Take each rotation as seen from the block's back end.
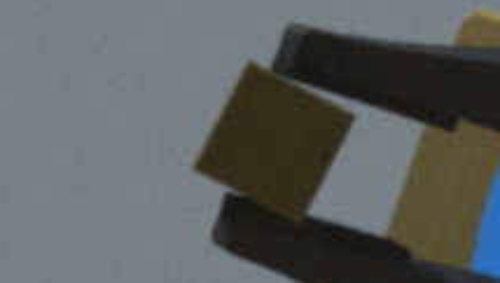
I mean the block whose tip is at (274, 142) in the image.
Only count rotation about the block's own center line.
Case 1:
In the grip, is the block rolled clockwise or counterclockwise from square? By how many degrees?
7.7° counterclockwise

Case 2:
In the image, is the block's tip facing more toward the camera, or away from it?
toward
